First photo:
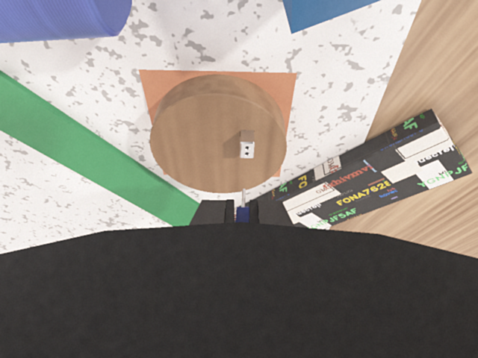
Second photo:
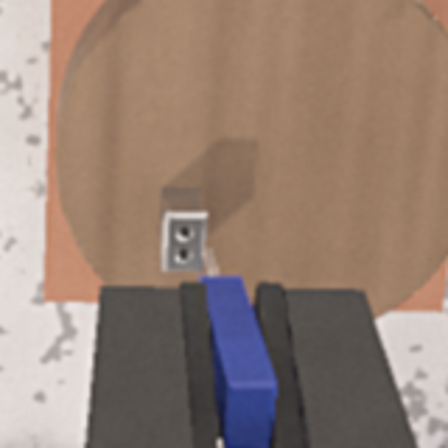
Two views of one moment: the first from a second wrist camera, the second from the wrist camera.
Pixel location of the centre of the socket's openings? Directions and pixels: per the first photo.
[247, 151]
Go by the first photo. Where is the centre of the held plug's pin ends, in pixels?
[243, 192]
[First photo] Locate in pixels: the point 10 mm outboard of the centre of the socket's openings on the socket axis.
[247, 175]
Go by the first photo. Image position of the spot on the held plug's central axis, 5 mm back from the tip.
[243, 206]
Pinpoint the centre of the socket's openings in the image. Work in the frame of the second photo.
[184, 244]
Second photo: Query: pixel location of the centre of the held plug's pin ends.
[206, 264]
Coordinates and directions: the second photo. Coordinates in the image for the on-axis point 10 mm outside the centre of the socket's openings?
[192, 298]
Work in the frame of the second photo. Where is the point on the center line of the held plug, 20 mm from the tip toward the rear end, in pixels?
[243, 396]
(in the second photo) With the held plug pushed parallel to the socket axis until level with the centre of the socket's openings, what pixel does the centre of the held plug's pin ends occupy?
[194, 200]
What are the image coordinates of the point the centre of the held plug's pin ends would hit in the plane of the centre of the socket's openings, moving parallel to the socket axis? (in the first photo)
[244, 162]
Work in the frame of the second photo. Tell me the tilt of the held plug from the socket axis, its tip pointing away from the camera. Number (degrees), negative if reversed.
1
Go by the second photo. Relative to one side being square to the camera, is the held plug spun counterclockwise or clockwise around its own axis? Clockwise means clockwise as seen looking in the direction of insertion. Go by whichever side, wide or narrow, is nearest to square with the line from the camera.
clockwise
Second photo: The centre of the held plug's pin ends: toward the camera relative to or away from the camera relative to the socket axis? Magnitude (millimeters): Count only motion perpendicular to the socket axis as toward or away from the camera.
toward, 4.7 mm
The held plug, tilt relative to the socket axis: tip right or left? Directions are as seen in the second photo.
left
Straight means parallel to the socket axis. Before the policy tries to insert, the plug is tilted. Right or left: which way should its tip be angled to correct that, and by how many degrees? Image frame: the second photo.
Right, 3 degrees
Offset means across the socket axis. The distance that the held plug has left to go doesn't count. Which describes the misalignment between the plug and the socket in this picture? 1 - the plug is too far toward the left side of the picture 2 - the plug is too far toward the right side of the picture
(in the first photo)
1
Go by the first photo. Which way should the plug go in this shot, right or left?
It should go right.
